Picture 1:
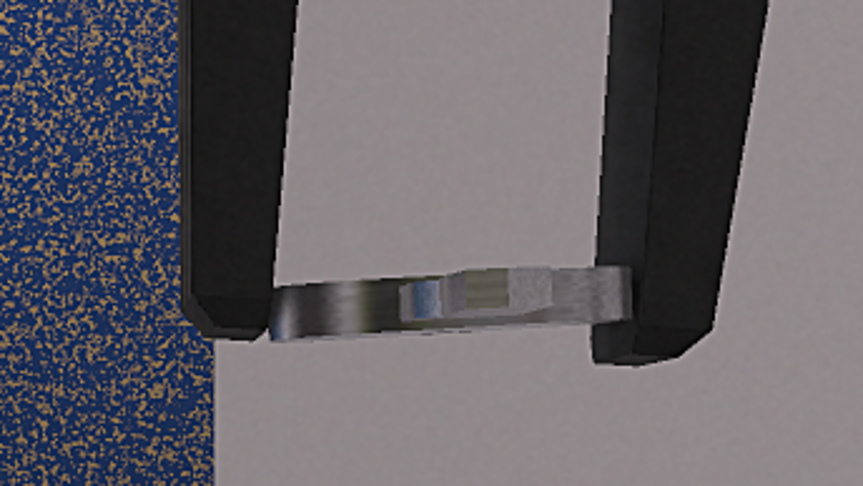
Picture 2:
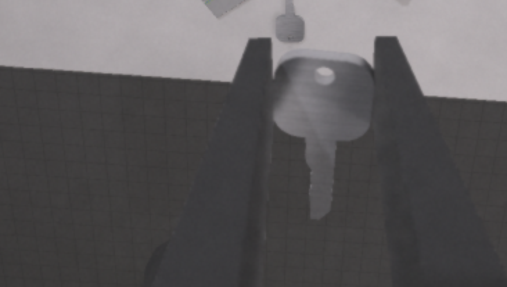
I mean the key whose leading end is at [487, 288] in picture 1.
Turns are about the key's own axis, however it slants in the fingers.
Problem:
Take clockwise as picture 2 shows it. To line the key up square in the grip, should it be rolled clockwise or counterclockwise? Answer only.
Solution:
Counterclockwise

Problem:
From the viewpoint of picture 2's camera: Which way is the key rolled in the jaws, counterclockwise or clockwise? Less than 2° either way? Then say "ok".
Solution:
Clockwise

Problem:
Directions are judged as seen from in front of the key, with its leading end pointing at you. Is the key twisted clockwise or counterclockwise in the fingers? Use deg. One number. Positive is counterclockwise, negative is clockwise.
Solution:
7

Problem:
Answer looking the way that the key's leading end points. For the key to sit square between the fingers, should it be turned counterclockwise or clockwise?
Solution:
Counterclockwise
